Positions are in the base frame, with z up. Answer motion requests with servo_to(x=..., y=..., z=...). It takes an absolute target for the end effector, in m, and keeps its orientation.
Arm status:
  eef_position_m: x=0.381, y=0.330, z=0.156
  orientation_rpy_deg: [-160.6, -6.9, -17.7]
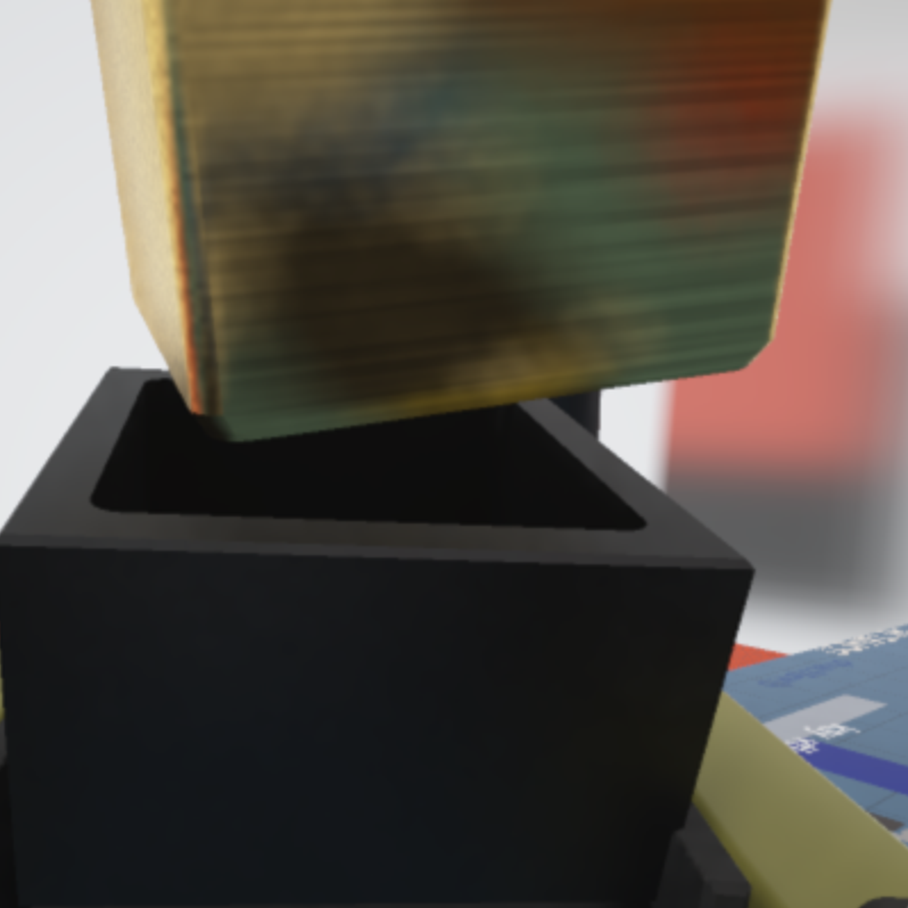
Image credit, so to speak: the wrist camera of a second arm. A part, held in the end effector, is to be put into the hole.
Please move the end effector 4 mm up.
servo_to(x=0.381, y=0.330, z=0.160)
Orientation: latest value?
[-160.6, -6.9, -17.7]
